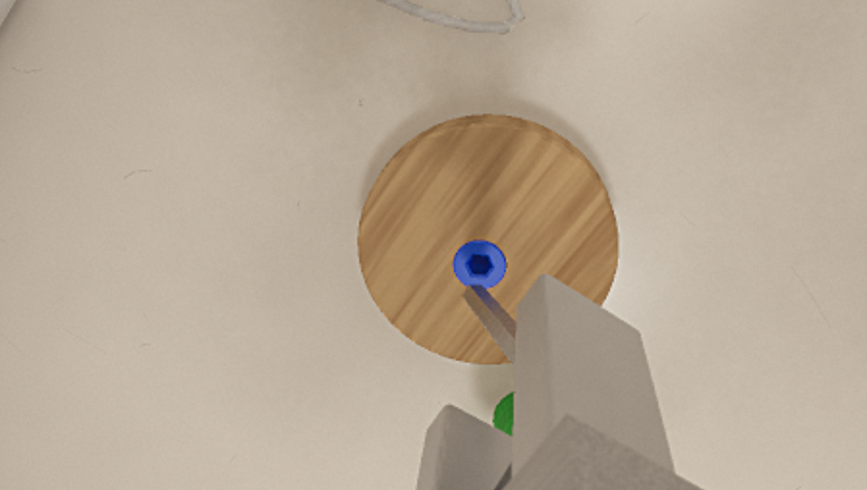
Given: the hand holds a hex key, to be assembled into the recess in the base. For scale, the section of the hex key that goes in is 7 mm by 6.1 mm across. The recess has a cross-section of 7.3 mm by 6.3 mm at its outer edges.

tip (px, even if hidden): [474, 294]
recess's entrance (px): [479, 266]
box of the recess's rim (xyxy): [467, 255, 491, 276]
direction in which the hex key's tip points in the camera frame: [-0.26, -0.36, 0.90]
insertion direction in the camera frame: [0.00, -0.55, 0.84]
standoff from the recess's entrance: 13.0 mm
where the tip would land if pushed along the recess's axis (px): [477, 275]
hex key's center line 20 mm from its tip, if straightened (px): [469, 328]
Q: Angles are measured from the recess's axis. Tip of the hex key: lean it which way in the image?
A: Right
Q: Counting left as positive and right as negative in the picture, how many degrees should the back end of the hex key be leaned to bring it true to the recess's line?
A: 13°
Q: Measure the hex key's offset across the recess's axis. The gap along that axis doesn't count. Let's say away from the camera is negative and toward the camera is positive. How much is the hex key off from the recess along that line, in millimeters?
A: -3.1 mm
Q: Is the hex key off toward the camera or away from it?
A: away
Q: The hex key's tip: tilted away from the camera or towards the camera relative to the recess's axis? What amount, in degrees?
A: 14° away
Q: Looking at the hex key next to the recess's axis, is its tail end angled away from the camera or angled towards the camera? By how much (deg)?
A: 14° towards
